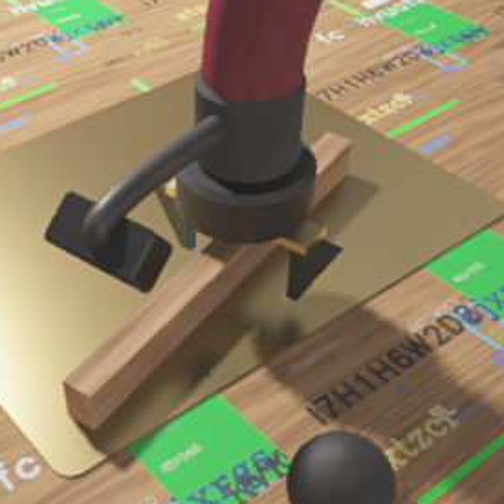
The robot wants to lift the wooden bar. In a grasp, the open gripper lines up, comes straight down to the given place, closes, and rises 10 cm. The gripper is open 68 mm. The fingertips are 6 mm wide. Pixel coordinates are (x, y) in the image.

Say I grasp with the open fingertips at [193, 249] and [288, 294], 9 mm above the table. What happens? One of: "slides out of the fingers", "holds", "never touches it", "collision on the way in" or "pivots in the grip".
holds
